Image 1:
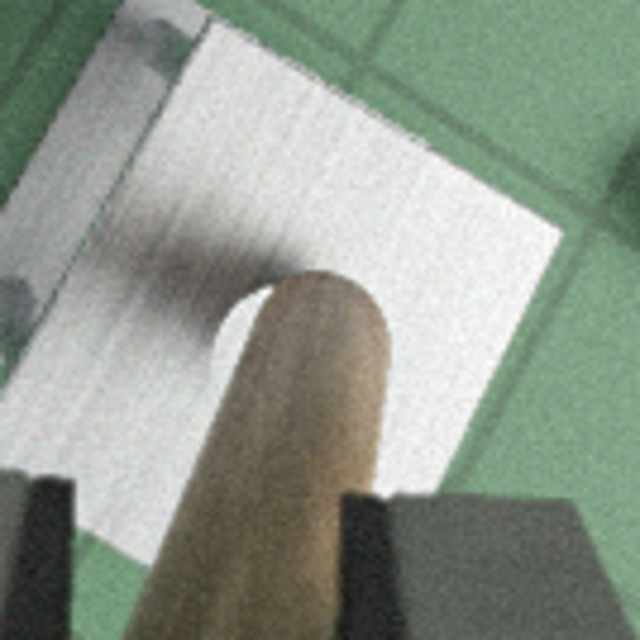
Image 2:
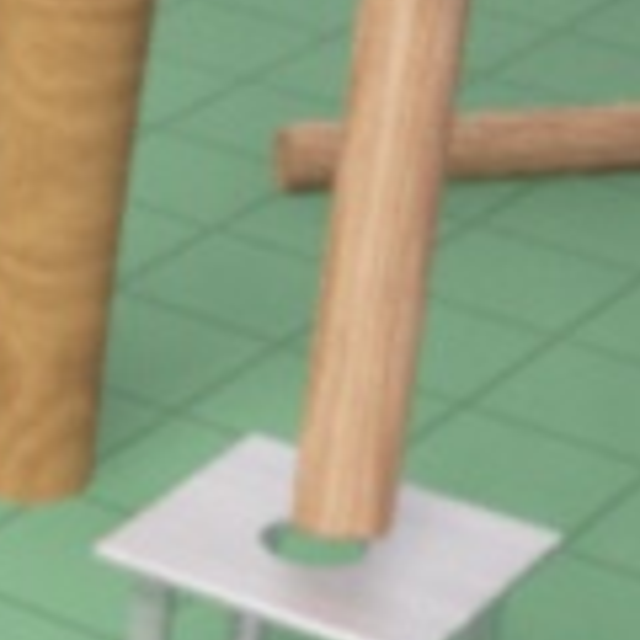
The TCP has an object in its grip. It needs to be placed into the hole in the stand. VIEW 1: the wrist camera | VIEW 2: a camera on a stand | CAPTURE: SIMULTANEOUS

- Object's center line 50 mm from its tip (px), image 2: (404, 74)
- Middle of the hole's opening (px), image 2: (313, 541)

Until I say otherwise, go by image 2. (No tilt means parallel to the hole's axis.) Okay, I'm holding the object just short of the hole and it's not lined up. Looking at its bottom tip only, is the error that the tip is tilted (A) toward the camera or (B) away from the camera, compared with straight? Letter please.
A
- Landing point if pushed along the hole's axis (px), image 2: (336, 554)
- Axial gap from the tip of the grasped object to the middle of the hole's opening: 2.9 mm
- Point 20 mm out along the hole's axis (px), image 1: (348, 449)
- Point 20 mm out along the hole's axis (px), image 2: (338, 381)
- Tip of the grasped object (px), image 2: (339, 531)
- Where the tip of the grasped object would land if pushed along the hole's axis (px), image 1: (313, 332)
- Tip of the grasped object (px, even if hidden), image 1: (321, 342)

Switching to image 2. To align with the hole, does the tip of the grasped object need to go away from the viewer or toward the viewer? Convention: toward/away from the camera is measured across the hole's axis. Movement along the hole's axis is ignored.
Away

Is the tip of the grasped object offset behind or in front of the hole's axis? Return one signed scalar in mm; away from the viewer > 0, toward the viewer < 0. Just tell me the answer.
-2.2
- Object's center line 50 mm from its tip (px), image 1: (256, 585)
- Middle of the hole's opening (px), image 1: (283, 364)
